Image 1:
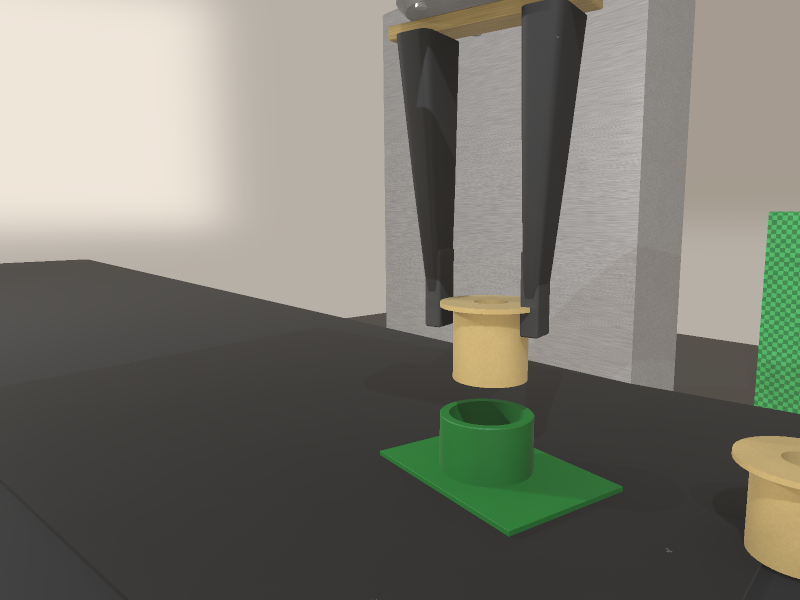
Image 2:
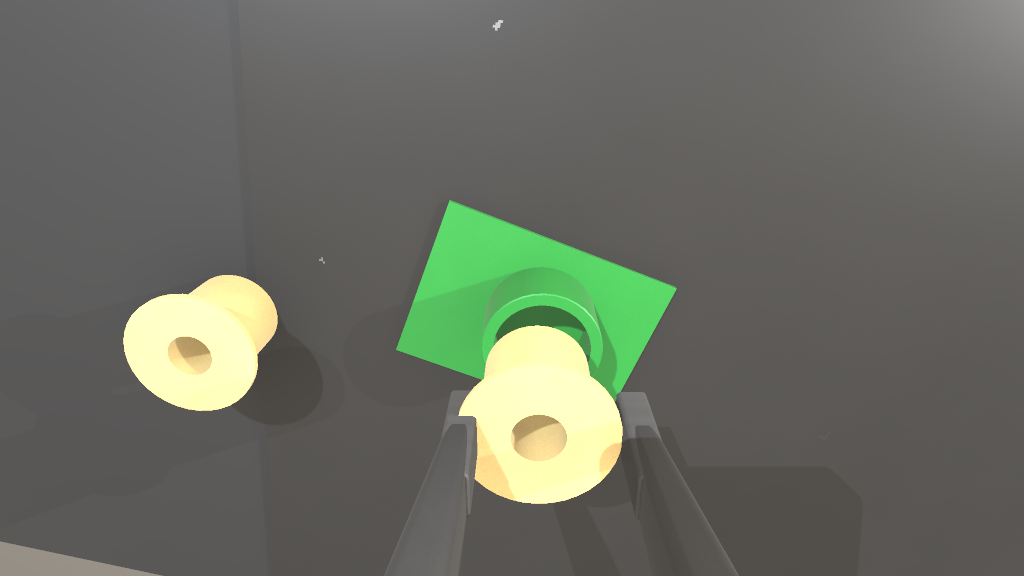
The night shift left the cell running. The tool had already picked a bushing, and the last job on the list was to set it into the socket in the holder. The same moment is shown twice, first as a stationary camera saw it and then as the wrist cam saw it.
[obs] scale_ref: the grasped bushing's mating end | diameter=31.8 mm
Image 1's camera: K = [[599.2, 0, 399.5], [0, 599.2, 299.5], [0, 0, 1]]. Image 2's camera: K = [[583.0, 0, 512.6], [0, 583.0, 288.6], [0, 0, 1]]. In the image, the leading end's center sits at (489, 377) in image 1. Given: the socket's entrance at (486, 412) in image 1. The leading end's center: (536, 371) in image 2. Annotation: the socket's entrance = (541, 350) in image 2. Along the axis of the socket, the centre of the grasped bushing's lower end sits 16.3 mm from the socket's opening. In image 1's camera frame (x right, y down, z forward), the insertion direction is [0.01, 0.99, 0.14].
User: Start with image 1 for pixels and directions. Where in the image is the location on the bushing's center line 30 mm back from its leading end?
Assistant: (490, 308)

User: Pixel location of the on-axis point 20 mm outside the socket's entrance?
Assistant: (487, 367)

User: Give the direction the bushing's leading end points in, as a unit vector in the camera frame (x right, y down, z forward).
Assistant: [0.01, 0.99, 0.14]

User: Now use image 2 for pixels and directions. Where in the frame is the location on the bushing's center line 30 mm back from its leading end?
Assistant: (538, 431)

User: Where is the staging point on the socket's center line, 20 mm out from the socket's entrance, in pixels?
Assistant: (543, 381)

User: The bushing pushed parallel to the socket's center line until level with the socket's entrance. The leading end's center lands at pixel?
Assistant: (535, 346)

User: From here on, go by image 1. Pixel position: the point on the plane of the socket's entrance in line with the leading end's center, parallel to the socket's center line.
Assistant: (489, 414)

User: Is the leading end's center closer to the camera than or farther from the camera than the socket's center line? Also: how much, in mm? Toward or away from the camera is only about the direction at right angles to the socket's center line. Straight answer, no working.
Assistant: Closer, 2.0 mm

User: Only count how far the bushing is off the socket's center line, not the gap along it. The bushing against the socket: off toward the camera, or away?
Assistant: toward the camera

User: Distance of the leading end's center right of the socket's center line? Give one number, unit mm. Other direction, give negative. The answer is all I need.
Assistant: +1.2

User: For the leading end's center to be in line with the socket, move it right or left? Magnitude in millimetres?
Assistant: Left, 1.2 mm

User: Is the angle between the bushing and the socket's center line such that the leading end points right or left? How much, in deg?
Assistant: 0 deg
